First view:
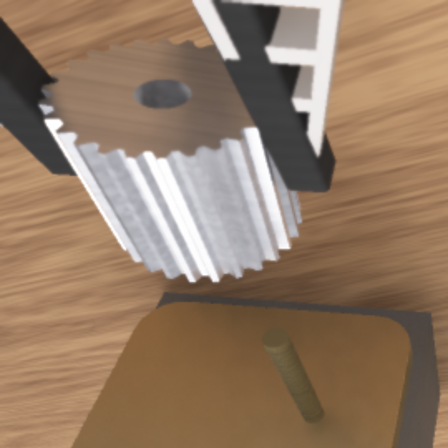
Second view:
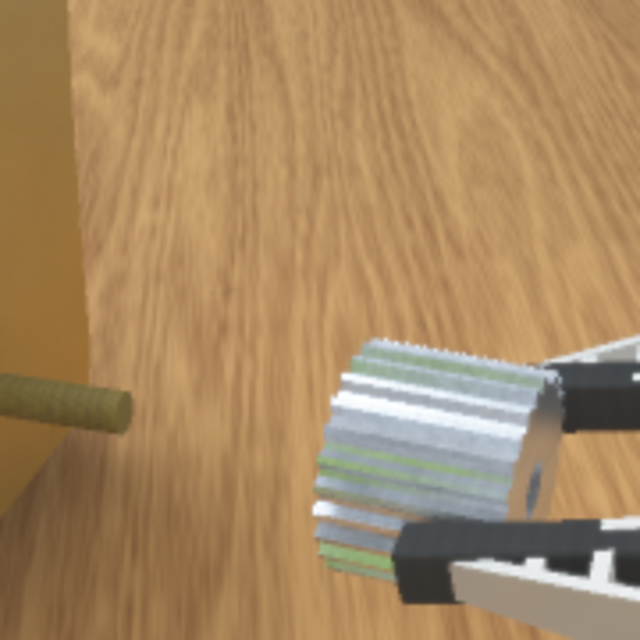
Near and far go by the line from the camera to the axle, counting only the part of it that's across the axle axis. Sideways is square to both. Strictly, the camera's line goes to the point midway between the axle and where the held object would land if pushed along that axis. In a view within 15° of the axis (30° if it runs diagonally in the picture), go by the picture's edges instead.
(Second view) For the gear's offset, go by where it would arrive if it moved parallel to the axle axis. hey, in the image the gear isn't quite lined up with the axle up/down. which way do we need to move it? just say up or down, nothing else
up

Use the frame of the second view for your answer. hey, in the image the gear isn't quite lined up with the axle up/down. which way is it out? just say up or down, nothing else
down

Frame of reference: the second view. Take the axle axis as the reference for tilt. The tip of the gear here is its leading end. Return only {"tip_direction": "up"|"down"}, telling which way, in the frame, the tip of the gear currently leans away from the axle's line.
{"tip_direction": "up"}

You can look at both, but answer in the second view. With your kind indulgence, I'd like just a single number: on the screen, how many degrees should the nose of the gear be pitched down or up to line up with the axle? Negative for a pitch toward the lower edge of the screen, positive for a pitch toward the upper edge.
-2.4°

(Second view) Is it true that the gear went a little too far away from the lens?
Yes

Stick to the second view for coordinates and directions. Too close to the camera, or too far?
Too far.

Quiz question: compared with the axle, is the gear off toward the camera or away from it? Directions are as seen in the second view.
Away from it

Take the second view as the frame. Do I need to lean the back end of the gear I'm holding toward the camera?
No.

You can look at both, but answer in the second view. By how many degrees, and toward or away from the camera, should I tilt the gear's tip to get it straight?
4.2 degrees, toward the camera.
